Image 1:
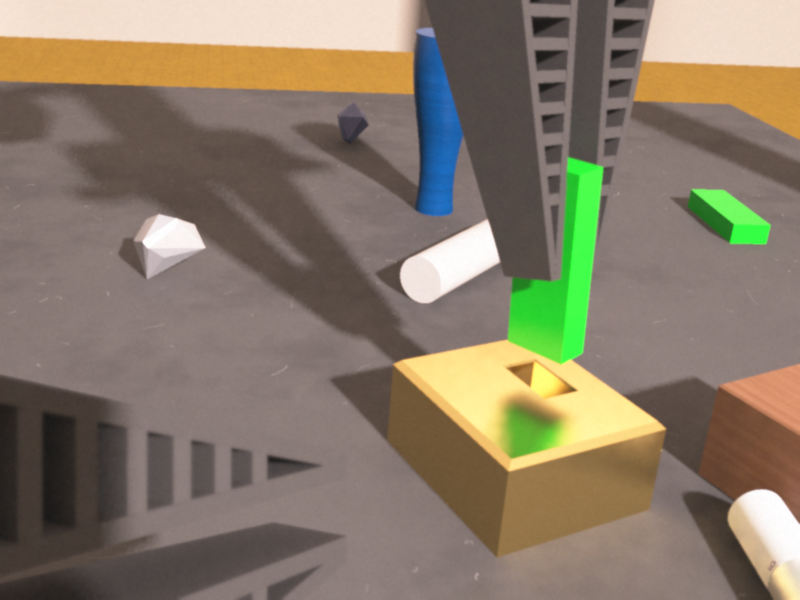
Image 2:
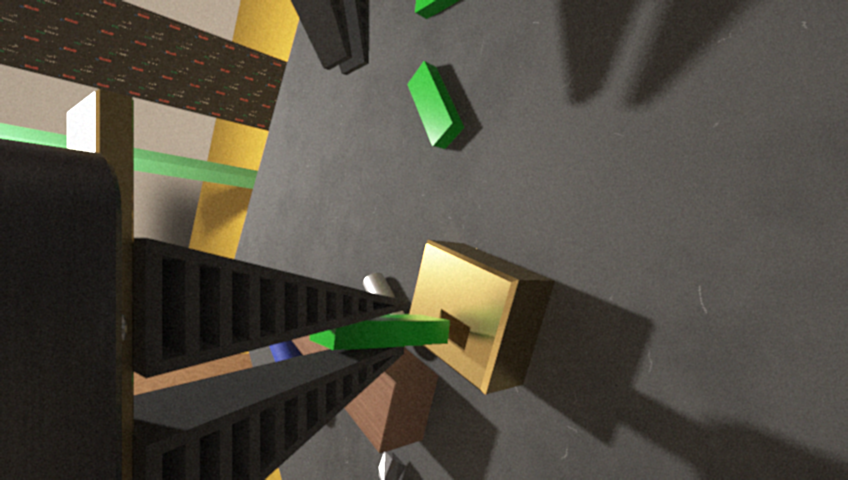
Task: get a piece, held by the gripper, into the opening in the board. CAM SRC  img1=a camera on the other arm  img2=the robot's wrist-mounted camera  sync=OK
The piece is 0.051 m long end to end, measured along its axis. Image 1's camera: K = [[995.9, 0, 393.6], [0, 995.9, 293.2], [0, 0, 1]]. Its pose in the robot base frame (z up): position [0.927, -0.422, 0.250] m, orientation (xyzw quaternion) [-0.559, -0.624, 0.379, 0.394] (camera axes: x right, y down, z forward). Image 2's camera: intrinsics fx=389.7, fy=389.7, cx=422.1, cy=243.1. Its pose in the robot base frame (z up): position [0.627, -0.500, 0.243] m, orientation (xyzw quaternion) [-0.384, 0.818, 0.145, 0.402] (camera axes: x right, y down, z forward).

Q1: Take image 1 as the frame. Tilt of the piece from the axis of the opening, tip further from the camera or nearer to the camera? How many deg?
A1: 2 degrees further

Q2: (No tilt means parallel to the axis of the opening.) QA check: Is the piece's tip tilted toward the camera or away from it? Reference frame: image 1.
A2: The tip is tilted 2° away from the camera.

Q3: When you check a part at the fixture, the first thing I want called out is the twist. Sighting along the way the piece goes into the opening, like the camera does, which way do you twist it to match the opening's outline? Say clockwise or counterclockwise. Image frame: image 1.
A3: clockwise

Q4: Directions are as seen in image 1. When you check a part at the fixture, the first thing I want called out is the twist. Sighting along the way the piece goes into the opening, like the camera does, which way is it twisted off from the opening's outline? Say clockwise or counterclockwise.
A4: counterclockwise

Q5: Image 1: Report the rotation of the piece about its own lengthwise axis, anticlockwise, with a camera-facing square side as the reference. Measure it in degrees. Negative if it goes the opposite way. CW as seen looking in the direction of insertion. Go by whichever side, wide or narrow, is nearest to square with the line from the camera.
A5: -35

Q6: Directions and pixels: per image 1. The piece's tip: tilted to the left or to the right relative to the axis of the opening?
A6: right

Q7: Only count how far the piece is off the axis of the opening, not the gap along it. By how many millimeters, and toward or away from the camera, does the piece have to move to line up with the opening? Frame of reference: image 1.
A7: 1.1 mm away from the camera.

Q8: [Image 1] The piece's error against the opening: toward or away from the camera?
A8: Toward

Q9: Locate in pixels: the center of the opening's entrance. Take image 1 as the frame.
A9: (539, 378)

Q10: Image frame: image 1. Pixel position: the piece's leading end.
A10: (544, 347)

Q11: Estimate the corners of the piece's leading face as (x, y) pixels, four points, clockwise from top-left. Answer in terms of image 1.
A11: (507, 341), (529, 330), (582, 353), (561, 365)

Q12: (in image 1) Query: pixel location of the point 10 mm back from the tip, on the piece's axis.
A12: (547, 313)

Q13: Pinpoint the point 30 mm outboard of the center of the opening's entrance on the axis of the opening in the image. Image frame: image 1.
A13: (554, 276)

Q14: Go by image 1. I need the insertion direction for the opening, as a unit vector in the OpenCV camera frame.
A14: [-0.07, 0.91, 0.40]

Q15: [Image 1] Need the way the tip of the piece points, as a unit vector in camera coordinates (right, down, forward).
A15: [-0.02, 0.90, 0.43]

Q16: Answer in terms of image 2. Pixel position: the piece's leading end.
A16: (434, 328)

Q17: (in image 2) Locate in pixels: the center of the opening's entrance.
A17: (452, 329)

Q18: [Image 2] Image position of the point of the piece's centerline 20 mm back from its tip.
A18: (396, 329)

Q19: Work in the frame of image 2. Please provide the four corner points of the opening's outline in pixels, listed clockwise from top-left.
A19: (441, 309), (469, 328), (463, 350), (436, 330)

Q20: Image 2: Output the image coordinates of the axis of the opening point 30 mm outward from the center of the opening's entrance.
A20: (396, 334)

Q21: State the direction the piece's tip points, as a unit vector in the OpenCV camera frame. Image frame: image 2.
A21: [0.75, 0.13, 0.65]

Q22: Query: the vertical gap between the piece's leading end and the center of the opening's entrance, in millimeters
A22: 10.0

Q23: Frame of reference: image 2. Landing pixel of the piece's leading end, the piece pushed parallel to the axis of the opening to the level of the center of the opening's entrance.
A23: (451, 327)

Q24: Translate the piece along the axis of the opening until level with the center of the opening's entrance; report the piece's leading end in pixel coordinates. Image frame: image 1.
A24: (539, 380)
